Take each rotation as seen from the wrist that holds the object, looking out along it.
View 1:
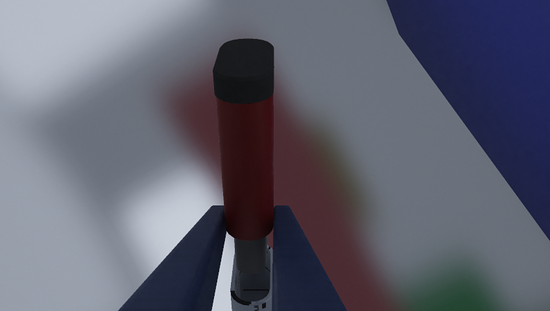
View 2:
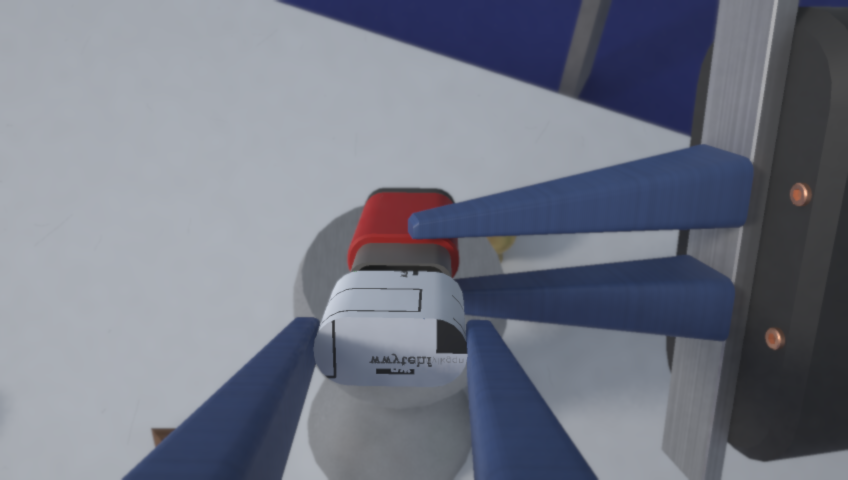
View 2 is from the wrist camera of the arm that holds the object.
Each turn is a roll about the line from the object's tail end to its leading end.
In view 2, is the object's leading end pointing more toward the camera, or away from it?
away

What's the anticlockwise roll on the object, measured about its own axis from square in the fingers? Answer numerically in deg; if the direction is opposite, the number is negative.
0
